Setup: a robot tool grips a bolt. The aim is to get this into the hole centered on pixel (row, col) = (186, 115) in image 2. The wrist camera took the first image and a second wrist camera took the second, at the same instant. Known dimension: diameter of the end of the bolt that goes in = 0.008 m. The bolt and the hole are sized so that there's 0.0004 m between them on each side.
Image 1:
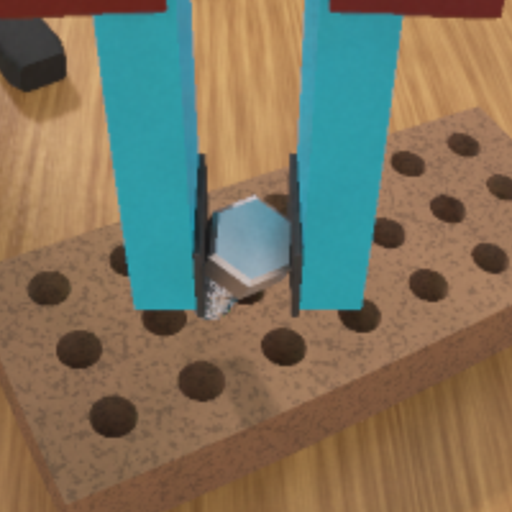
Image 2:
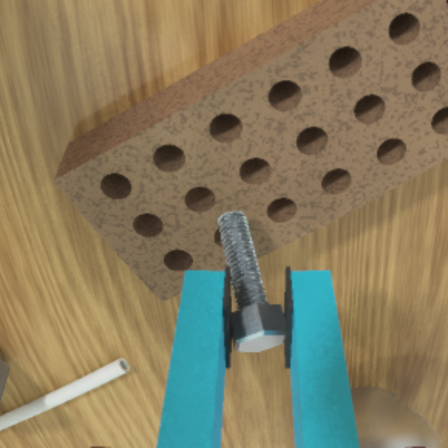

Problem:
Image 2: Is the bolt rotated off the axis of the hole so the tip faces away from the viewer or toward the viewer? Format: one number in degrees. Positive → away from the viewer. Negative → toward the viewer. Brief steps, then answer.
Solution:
If it were straight, the bolt would be seen about 37° from end-on
It's seen about 59° from end-on
Its back end leans 59 - 37 = 22° away from the viewer, so its tip points toward the viewer
Final answer: -22

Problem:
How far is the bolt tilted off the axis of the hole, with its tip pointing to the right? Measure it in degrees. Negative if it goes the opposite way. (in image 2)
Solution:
-10

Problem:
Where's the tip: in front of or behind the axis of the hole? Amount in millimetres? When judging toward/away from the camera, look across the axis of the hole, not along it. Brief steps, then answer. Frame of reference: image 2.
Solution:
Image 2: tip at x=231, y=217, hole at x=115, y=186
Image 1: tip at x=209, y=300, hole at x=49, y=288
Let g be the gap along the axis, d the offset away from image 2's camera, and s the offset to the right in image 2
s ≈ 32.1 mm
In image 2 it looks 1.7 mm out along the axis: 0.56 g + 0.81 d - 0.15 s = 1.7
In image 1 it looks -6.1 mm out along the axis: 0.61 g - 0.74 d - 0.28 s = -6.1
Solving: g = 7.9 mm, d = 2.6 mm
Final answer: behind, 2.6 mm

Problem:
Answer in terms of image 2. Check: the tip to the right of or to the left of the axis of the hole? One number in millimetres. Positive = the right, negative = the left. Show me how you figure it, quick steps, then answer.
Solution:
Tip at x=231, y=217, hole at x=115, y=186
Gap along the axis ≈ 7.8 mm
Pushed straight in, it lands at x=230, y=201
Its miss has a component of 115.1 px to the right
Scale that way ≈ 3.59 px/mm
Offset = 115.1 / 3.59 = 32.1 mm
Final answer: 32.1
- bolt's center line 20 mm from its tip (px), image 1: x=231, y=270
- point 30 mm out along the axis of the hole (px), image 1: x=36, y=181
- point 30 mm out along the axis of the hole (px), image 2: x=101, y=256
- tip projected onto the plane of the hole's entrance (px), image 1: x=207, y=324

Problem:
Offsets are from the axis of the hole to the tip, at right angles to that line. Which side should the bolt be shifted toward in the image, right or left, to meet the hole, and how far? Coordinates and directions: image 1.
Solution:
Left, 30.8 mm

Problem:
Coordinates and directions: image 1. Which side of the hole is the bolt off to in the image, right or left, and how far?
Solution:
Right, 30.8 mm
